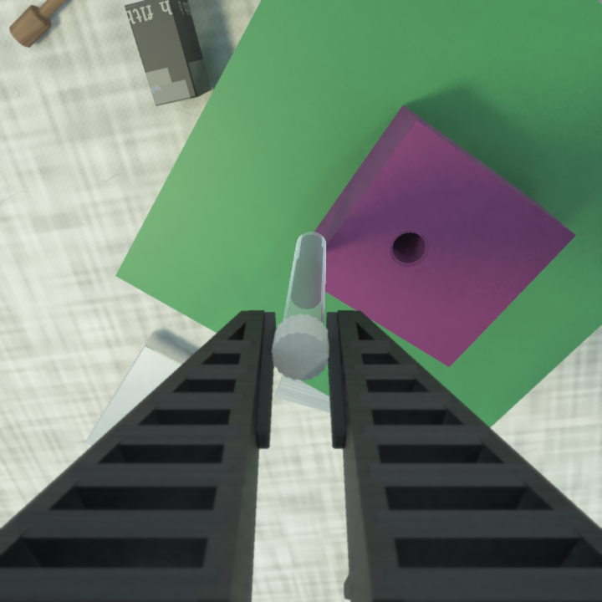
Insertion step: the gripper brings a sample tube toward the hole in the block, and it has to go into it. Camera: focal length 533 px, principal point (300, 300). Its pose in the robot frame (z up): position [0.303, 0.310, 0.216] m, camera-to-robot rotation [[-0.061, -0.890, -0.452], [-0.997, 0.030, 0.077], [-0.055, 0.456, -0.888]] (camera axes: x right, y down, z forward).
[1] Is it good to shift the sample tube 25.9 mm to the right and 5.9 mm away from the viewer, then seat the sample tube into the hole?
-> Yes. It's already straight, so go ahead.
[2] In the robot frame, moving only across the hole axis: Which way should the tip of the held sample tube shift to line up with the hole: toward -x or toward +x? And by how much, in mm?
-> 3.2 mm -x
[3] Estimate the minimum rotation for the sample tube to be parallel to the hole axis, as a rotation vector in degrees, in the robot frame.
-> [0, 0, 0]
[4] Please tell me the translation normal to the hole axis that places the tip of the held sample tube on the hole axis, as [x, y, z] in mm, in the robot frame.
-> [-3.2, -26.3, 0.0]
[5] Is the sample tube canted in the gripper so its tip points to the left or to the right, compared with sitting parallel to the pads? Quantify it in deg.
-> 3 deg right
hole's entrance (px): (409, 249)
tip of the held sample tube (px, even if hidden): (311, 244)
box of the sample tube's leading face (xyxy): [298, 231, 325, 257]
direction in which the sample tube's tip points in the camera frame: [0.05, -0.46, 0.89]
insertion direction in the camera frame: [0.05, -0.46, 0.89]
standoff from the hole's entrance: 2.1 mm
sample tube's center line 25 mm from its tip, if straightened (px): (307, 284)
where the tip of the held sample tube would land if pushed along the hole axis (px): (311, 241)
